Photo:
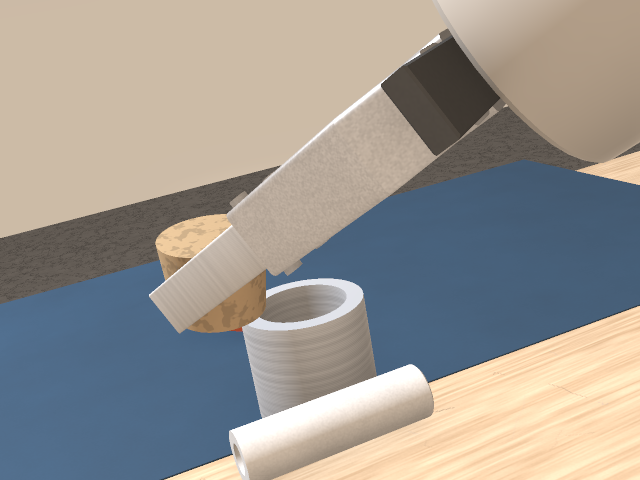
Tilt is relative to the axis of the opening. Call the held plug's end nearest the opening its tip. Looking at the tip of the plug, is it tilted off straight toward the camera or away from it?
Away
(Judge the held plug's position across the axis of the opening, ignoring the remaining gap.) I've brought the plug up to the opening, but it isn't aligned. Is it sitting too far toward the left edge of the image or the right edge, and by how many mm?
The left edge, 26.1 mm
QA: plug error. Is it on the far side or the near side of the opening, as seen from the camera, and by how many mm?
Near side, 18.1 mm
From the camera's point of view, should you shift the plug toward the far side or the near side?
The far side
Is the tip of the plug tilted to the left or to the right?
The tip is tilted to the left.
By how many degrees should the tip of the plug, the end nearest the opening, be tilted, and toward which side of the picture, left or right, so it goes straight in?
4° to the right
